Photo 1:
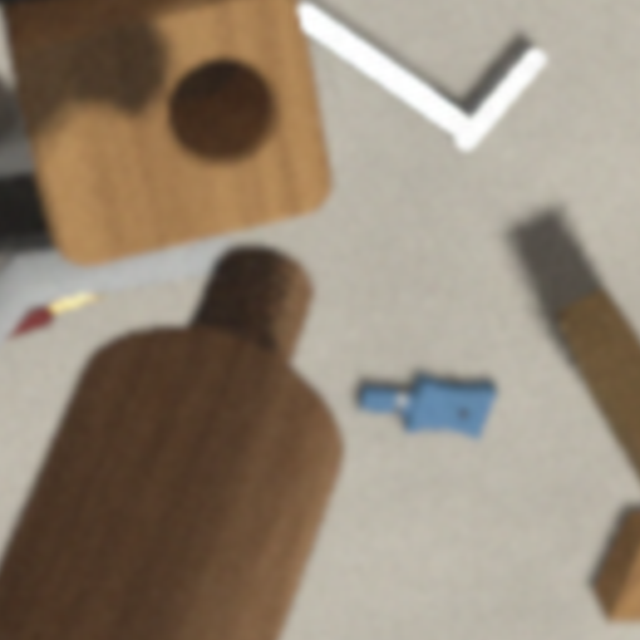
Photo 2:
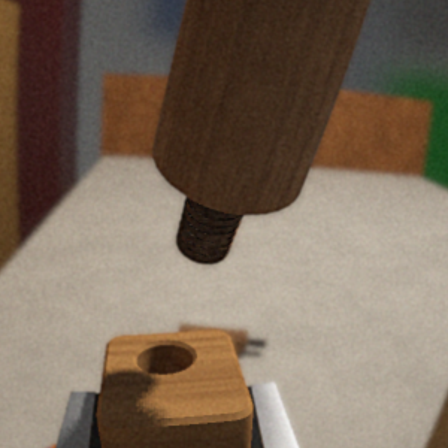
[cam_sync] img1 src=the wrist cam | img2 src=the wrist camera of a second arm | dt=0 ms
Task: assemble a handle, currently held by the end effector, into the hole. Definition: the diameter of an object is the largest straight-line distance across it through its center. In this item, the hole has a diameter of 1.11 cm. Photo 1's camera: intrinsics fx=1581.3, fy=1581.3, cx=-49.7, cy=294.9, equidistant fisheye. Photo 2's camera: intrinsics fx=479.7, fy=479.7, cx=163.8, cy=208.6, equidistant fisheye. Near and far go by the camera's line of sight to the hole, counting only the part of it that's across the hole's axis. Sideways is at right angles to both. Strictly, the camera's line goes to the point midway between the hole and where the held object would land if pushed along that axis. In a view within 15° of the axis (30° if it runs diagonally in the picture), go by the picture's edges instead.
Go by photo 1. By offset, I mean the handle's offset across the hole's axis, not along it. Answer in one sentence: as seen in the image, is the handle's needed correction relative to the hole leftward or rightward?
Its needed correction is rightward.
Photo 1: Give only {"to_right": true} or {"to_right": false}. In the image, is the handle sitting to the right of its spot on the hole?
{"to_right": false}
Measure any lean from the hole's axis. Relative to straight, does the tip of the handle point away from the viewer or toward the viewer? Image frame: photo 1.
toward
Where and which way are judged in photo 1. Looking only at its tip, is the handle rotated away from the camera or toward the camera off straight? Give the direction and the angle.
Toward the camera, 5°
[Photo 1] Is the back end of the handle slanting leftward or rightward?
It slants leftward.
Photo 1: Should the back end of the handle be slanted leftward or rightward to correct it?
It should be slanted rightward.
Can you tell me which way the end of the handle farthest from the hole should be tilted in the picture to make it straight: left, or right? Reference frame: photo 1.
Right
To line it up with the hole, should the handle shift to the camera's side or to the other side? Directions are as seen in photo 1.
the camera's side
